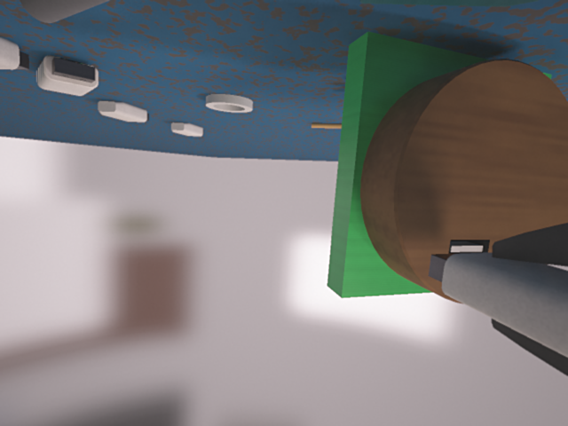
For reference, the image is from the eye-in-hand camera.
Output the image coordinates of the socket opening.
[469, 249]

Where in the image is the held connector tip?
[452, 263]

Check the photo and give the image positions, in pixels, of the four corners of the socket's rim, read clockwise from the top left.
[450, 239], [490, 239], [487, 258], [447, 259]

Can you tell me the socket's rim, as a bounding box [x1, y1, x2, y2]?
[447, 239, 490, 259]

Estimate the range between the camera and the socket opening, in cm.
12.2 cm

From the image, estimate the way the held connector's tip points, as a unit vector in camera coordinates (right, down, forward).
[-0.29, -0.16, 0.94]

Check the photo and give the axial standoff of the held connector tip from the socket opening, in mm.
8.2 mm

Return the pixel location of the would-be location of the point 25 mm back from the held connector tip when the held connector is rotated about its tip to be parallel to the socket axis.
[547, 298]

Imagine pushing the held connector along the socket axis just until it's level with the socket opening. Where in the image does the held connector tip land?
[431, 256]

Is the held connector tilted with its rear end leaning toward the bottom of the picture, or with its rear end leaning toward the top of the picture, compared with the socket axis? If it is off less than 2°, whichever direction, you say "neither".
neither

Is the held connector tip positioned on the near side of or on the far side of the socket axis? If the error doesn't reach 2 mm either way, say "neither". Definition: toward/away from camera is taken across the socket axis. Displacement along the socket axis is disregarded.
Near side

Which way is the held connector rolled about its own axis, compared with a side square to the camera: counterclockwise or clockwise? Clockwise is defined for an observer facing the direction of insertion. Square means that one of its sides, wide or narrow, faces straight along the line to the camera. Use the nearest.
Counterclockwise

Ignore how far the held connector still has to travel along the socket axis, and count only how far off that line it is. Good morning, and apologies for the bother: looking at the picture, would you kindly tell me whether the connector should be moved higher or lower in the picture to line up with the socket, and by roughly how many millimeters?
Higher, by 5.9 mm

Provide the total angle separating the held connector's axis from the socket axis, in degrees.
1°
